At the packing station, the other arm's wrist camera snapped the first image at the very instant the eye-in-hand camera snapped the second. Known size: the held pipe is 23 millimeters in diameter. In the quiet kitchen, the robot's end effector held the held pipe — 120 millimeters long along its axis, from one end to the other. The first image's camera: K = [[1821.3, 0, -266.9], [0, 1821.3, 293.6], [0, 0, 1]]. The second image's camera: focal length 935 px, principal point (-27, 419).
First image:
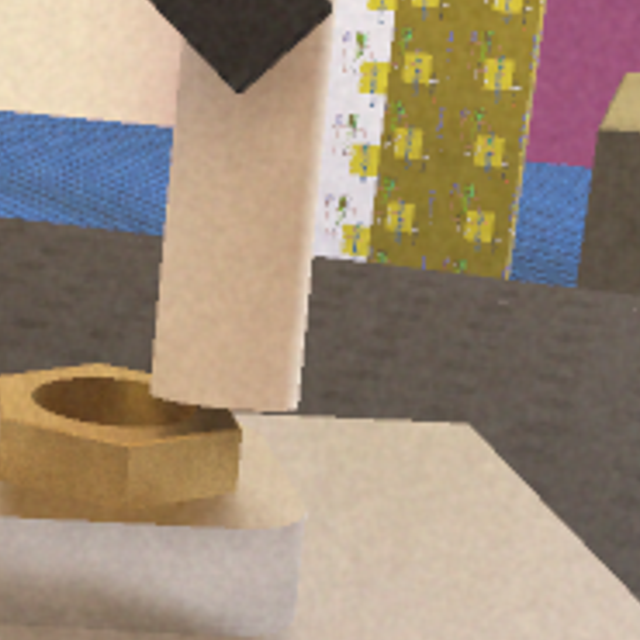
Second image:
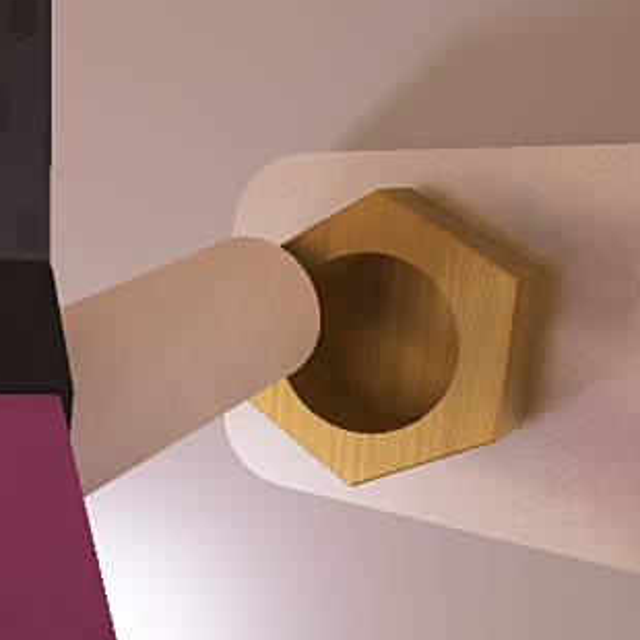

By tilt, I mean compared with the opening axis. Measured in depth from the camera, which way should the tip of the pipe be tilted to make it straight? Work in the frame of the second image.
Away from the camera
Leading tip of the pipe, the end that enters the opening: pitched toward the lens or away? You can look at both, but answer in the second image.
Toward the lens
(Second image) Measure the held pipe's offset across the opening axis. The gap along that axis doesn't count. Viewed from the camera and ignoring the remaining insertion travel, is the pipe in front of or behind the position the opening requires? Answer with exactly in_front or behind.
behind
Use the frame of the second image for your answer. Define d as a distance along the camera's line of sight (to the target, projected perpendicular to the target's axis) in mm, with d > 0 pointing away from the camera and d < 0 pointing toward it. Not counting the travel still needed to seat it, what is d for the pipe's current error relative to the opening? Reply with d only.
15
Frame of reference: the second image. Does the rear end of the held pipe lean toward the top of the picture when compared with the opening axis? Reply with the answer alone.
no
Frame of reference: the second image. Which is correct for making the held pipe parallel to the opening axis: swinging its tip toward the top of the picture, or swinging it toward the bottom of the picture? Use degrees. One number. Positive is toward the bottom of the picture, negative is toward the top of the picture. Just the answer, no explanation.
8.8
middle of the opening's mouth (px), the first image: (112, 401)
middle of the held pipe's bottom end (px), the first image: (223, 399)
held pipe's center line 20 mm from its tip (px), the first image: (234, 275)
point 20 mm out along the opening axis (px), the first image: (122, 282)
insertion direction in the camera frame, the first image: [-0.02, 0.97, 0.25]
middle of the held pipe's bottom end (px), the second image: (250, 310)
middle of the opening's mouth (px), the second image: (362, 344)
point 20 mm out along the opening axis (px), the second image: (293, 365)
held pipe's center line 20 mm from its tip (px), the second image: (171, 350)
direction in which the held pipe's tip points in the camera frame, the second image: [0.73, -0.35, 0.58]
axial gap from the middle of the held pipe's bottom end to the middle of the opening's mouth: 2 mm
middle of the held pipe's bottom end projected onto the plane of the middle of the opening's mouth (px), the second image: (258, 308)
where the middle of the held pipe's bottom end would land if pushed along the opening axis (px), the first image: (222, 412)
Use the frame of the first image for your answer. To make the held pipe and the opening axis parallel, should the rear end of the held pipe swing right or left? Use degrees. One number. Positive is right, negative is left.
-0.3
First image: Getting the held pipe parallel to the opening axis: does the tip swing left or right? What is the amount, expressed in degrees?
0.3 degrees right
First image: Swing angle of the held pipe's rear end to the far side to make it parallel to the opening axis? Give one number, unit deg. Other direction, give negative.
-10.3
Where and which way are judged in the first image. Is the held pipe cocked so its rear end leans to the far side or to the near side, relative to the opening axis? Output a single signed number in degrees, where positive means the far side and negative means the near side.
10.3
